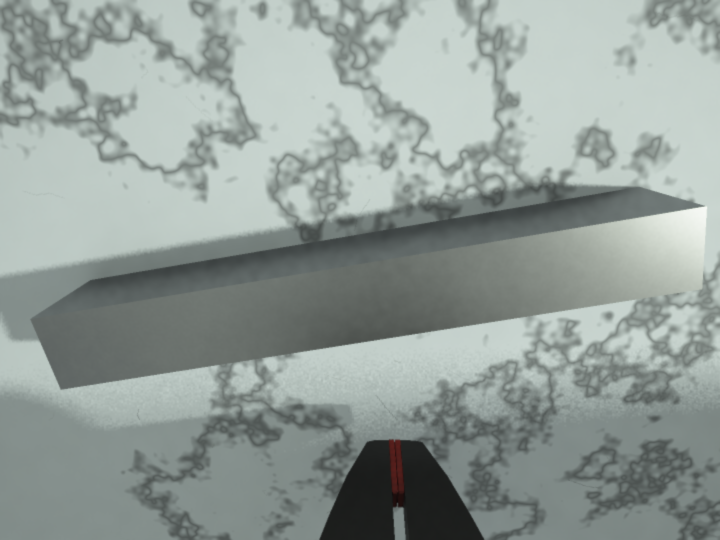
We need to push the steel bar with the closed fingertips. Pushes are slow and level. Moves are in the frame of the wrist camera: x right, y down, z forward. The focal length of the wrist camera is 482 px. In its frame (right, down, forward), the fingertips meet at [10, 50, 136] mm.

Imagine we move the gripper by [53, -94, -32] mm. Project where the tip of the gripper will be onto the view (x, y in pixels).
[648, 65]

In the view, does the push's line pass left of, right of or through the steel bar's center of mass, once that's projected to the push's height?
Right of it

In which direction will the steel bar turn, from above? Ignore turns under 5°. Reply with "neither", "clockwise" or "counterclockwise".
counterclockwise

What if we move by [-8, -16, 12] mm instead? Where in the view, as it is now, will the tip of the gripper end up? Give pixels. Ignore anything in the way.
[365, 379]

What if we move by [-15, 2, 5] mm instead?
[342, 446]

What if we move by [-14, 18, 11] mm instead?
[346, 490]

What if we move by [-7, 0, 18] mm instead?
[367, 426]
